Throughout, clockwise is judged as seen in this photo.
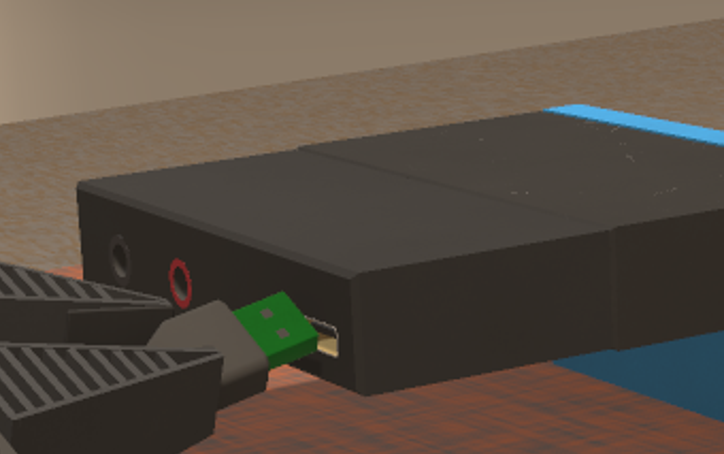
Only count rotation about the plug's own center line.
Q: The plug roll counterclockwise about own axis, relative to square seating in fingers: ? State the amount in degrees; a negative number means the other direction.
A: -22.6
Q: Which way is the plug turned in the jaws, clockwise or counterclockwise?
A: Clockwise
